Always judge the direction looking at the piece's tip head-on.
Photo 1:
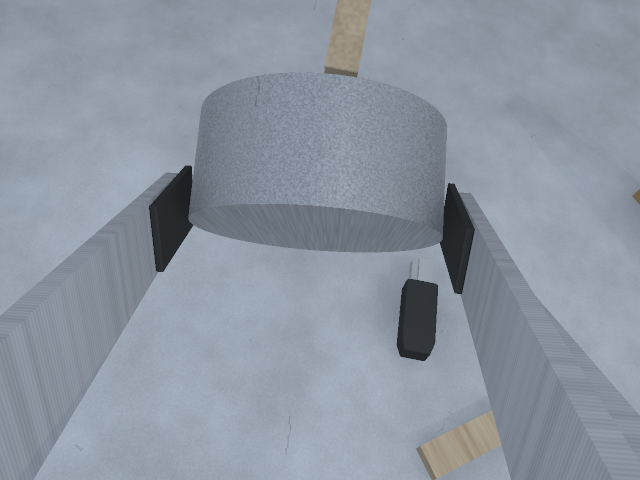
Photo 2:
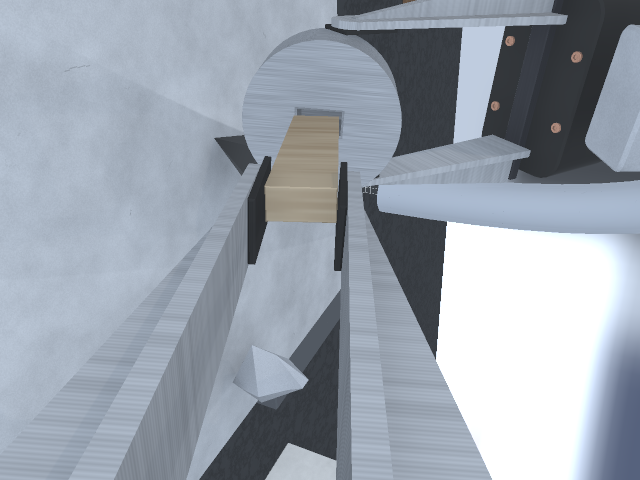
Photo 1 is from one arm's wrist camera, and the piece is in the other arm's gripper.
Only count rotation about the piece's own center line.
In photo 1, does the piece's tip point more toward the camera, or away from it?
Toward
